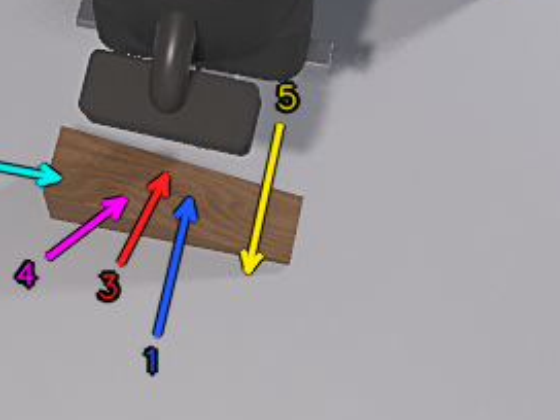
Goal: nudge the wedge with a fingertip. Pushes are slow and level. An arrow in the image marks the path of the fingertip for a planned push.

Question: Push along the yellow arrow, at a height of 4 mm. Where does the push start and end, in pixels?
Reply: From (280, 125) to (248, 270)

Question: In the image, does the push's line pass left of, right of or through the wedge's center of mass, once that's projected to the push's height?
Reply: Right of it

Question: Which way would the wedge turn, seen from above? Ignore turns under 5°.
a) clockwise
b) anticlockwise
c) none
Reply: a
